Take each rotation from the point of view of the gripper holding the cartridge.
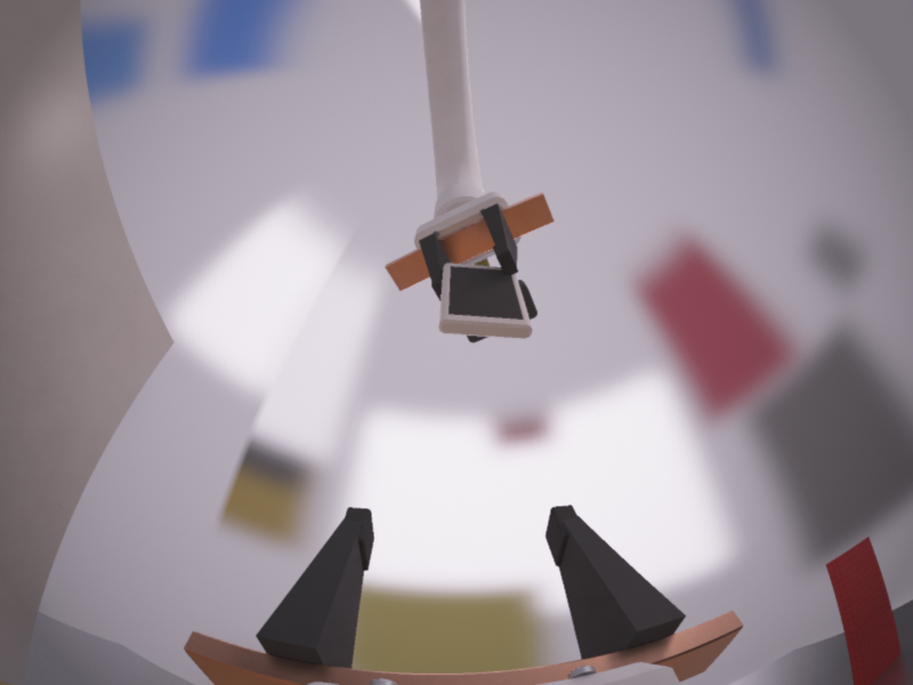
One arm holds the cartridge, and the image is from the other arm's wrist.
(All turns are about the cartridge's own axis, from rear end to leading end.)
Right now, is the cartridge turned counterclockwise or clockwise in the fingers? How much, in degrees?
Counterclockwise, 31°
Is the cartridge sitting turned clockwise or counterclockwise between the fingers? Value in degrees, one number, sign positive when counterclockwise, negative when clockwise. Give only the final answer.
31
